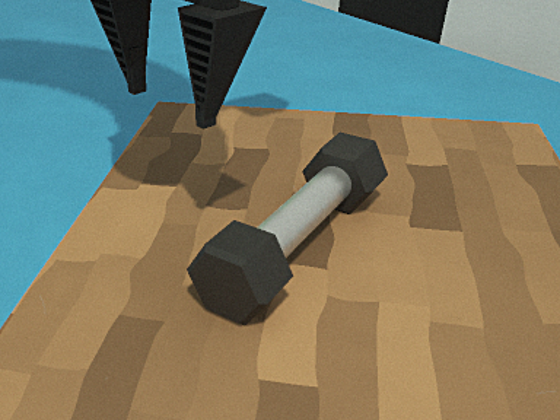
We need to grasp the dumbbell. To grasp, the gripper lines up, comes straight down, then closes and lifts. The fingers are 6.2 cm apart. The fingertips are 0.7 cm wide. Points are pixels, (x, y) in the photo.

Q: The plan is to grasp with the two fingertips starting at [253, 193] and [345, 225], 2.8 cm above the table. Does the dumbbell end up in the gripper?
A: No
